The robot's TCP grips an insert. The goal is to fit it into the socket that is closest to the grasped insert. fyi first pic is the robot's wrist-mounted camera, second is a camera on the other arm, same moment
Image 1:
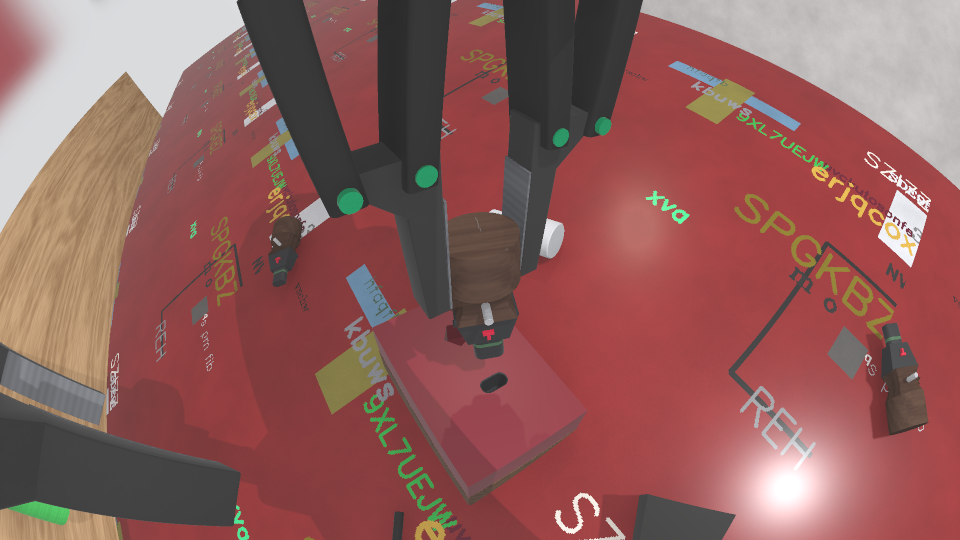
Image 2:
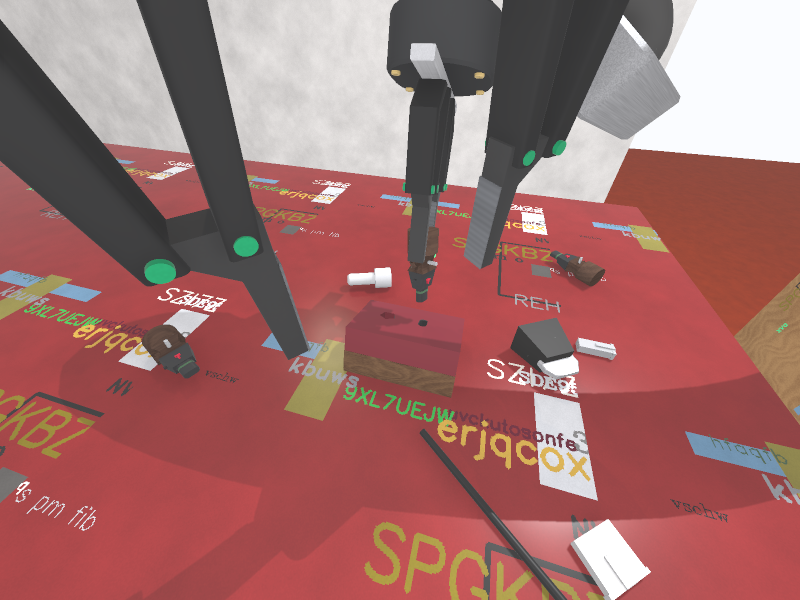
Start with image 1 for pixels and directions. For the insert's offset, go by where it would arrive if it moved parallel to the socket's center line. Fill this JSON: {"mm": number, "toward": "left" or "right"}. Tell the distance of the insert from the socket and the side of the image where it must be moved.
{"mm": 2.7, "toward": "right"}
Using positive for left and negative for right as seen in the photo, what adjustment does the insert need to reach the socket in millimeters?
-2.7 mm
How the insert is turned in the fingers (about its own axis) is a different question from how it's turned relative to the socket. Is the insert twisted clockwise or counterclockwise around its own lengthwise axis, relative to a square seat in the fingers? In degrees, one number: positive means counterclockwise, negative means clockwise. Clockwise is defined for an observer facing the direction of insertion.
-24
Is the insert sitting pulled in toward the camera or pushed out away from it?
Pushed out away from the camera, 2.0 mm.
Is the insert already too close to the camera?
No
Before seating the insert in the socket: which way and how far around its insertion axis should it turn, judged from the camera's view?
counterclockwise 24°
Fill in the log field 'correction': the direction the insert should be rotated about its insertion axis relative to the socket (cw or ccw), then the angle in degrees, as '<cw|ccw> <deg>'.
ccw 24
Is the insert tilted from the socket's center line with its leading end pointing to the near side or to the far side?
Near side
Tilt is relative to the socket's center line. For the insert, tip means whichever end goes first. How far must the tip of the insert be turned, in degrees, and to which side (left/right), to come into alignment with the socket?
6 degrees, left
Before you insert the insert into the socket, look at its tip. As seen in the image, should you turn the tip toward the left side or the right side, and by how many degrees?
The left side, 6 degrees
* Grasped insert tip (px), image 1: (489, 352)
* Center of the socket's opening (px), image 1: (494, 382)
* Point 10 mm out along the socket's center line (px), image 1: (495, 369)
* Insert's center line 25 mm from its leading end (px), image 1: (484, 304)
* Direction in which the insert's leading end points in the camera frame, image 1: [0.08, 0.74, 0.67]
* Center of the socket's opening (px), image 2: (422, 322)
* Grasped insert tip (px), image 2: (421, 300)
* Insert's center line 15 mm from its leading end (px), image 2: (422, 280)
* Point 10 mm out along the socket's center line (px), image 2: (424, 310)
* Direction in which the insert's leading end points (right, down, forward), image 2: [0.01, 0.93, 0.38]
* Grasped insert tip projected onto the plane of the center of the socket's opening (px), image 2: (418, 322)
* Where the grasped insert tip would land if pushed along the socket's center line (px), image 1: (487, 377)
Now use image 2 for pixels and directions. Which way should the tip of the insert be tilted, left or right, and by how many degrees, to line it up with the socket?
Left, 6 degrees
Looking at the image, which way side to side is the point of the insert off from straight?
Right
